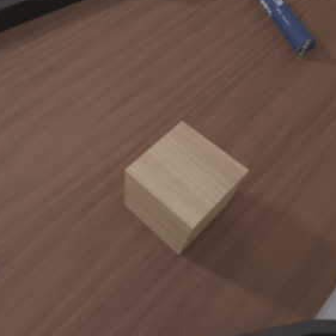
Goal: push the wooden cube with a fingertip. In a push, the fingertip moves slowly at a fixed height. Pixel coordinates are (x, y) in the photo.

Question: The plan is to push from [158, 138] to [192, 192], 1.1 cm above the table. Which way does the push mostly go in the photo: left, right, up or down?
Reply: down

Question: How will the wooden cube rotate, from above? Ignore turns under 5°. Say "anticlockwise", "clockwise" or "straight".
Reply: clockwise
